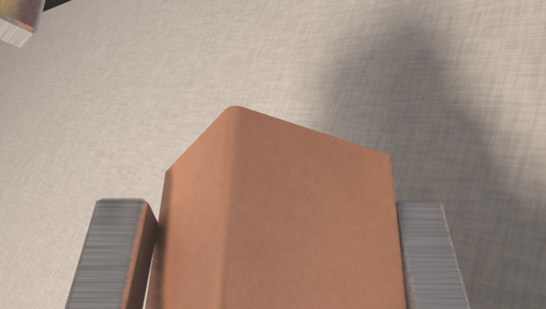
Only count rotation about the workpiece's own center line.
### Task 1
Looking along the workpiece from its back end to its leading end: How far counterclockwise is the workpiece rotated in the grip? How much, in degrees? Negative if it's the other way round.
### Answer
-30
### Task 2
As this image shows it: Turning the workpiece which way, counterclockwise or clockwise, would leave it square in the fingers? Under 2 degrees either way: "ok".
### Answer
Counterclockwise
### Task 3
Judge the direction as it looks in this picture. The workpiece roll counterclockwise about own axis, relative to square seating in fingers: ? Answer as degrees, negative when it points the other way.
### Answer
-30
